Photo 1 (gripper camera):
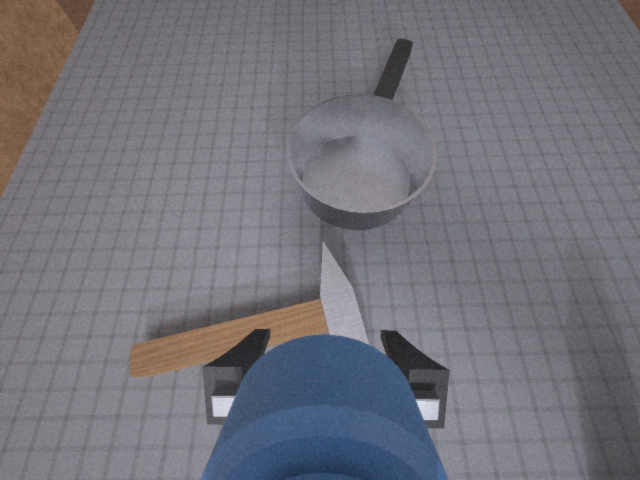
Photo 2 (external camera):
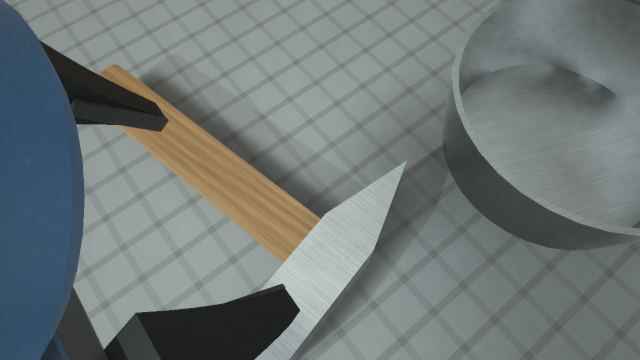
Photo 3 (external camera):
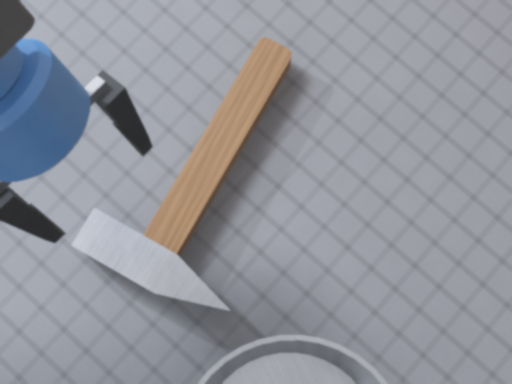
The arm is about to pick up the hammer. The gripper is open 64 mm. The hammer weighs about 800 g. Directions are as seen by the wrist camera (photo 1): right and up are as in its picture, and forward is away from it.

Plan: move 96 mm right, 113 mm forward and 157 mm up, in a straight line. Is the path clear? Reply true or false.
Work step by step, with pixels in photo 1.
Path of the gripper's tip: (325, 332) to (423, 132)
Height above the table: 124 mm to 83 mm
Nothing is in the way.
Answer: true

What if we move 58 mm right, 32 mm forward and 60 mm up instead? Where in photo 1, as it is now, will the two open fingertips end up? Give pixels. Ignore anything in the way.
(362, 231) and (455, 231)

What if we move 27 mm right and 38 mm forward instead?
(316, 315) and (407, 316)

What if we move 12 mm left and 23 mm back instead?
(239, 346) and (365, 347)

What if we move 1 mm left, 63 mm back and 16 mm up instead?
(238, 340) and (410, 342)

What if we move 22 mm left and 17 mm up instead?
(232, 303) and (341, 304)

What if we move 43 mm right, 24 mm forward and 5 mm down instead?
(340, 328) and (437, 329)

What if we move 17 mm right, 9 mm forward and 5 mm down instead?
(300, 336) and (405, 337)

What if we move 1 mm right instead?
(272, 332) and (382, 333)
